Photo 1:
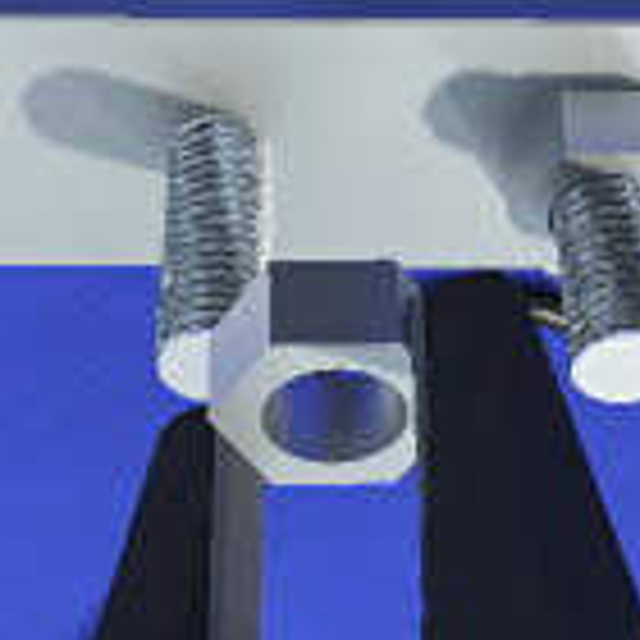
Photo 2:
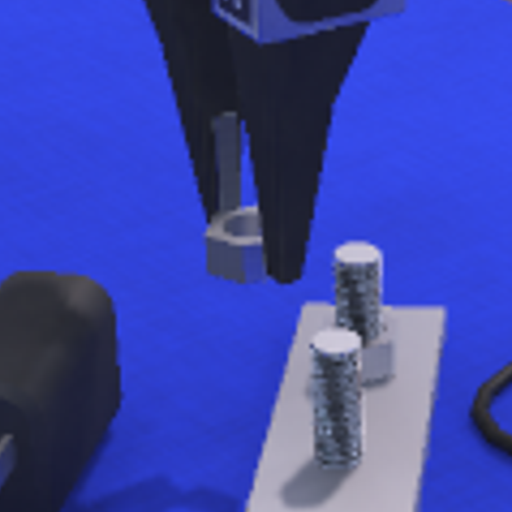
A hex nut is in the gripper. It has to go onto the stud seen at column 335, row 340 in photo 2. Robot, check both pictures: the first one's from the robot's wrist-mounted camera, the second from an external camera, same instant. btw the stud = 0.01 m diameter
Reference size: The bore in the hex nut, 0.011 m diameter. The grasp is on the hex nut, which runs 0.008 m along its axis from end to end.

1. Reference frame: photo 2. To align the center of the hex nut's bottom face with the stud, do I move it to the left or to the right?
Right
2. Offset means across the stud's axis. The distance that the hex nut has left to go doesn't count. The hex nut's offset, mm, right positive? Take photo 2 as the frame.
-15.4 mm
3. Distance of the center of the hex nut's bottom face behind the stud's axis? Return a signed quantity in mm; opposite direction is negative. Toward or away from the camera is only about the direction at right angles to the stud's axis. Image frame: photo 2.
+12.6
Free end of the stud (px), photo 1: (211,368)
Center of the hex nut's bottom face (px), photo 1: (330,331)
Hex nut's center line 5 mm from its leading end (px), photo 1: (333,381)
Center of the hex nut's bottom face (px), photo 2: (252,264)
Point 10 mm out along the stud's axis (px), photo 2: (334,294)
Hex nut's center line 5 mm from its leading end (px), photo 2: (251,241)
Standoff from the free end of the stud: 10.5 mm
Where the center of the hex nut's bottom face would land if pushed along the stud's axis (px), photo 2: (255,311)
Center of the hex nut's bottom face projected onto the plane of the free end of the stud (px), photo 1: (330,230)
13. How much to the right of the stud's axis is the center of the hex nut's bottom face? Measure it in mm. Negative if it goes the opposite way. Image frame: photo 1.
+9.5
